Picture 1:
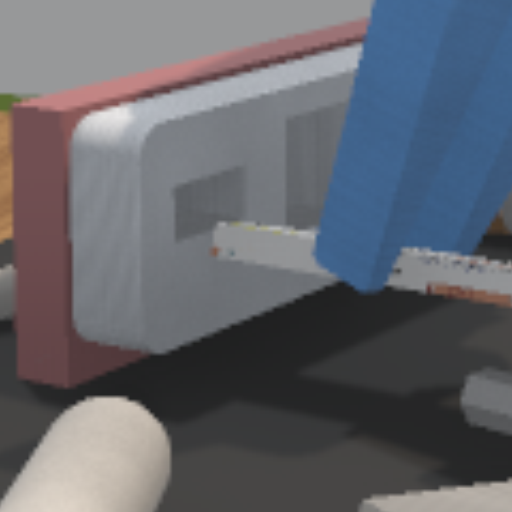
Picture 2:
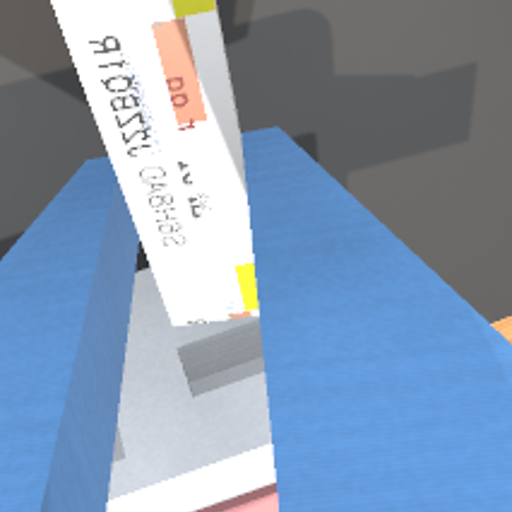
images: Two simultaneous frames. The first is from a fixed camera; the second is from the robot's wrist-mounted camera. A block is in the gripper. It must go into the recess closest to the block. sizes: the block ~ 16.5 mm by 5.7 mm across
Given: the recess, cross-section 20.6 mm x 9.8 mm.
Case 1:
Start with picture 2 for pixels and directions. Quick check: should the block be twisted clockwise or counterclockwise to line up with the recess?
counterclockwise

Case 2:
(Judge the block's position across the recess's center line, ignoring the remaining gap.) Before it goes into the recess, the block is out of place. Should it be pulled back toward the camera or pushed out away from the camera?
Pulled back

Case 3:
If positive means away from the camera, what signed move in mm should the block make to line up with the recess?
-6 mm

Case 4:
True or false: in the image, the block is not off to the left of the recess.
False

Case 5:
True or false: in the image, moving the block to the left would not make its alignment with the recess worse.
False
